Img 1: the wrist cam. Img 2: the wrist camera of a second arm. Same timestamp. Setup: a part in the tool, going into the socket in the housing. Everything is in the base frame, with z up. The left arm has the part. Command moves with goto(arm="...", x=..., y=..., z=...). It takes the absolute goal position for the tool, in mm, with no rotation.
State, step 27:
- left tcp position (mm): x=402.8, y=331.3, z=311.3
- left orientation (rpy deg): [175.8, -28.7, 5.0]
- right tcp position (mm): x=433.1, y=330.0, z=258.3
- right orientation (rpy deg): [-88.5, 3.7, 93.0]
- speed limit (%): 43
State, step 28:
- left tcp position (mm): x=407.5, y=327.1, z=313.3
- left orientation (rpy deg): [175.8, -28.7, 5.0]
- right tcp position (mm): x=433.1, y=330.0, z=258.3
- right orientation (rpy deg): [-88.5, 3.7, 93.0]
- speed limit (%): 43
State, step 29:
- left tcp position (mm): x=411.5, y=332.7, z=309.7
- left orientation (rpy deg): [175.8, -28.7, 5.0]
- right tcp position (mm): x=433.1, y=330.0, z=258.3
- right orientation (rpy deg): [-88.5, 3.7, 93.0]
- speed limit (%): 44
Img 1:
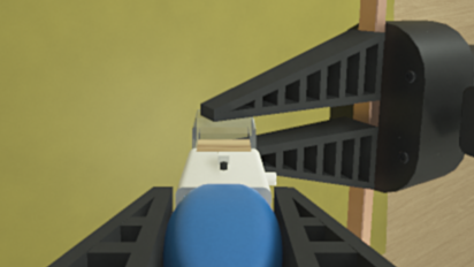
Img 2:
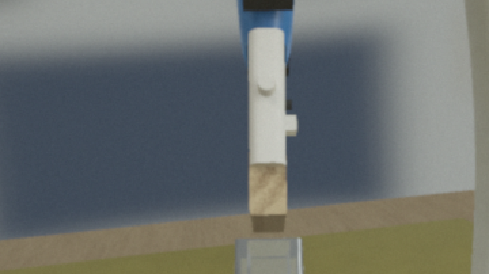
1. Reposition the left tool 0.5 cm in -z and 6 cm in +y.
goto(arm="left", x=411.5, y=392.7, z=304.7)

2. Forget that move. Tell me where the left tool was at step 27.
x=402.8, y=331.3, z=311.3
